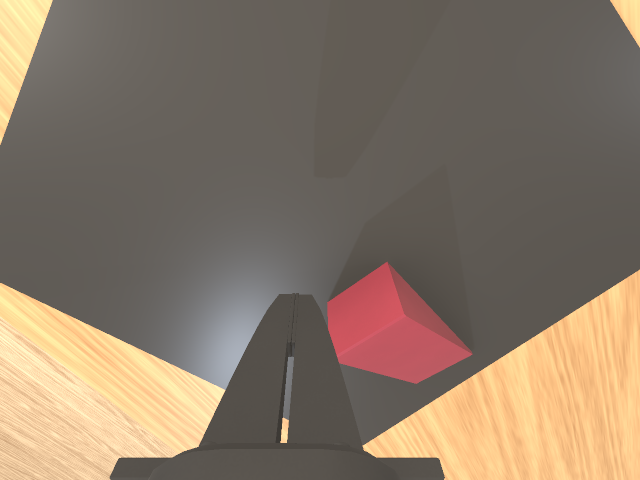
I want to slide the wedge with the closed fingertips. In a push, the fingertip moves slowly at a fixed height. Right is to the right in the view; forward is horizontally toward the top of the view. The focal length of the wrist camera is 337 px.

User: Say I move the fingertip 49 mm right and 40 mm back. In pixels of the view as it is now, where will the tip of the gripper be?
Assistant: (384, 353)

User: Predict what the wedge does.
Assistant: It slides along with almost no turn.

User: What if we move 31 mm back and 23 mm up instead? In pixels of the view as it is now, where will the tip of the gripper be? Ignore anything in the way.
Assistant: (295, 378)

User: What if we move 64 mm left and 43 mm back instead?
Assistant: (187, 358)

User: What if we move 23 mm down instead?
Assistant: (298, 274)

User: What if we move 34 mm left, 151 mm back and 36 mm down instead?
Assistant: (263, 413)

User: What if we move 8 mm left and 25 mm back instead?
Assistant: (282, 335)

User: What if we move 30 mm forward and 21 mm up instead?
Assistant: (290, 277)

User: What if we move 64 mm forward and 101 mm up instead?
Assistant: (245, 401)
